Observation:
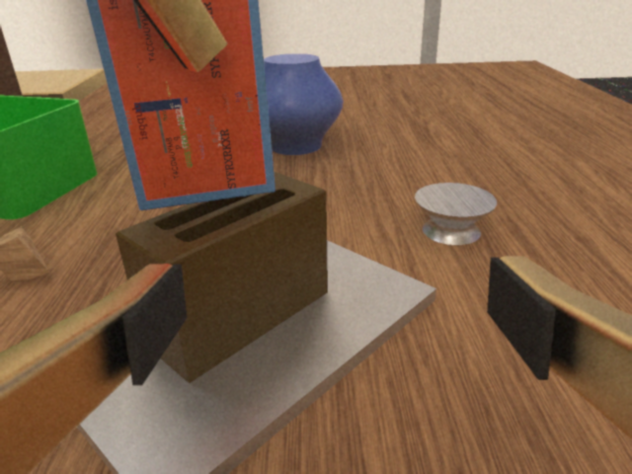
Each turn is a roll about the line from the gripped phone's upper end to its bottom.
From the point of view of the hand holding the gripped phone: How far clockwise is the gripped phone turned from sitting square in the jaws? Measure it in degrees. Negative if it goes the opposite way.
27
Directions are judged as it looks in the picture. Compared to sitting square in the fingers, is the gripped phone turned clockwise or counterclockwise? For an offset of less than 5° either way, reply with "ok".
clockwise
